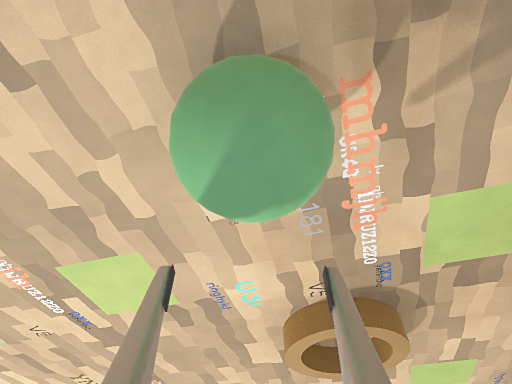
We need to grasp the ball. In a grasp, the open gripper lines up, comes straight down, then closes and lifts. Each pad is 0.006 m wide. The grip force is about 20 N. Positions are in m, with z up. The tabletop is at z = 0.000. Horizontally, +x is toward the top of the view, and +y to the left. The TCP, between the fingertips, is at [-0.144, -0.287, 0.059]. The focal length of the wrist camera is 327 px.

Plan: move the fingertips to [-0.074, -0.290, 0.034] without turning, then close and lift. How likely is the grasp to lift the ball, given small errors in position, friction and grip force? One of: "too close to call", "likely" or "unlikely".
unlikely

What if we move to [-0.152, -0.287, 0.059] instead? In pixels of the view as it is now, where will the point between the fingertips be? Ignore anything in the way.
[249, 280]

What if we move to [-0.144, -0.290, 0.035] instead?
[254, 226]

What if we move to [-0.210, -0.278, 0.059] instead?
[233, 341]

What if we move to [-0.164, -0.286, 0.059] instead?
[247, 295]

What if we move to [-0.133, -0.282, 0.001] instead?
[240, 164]

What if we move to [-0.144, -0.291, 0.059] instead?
[258, 269]

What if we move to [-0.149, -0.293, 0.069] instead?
[262, 297]
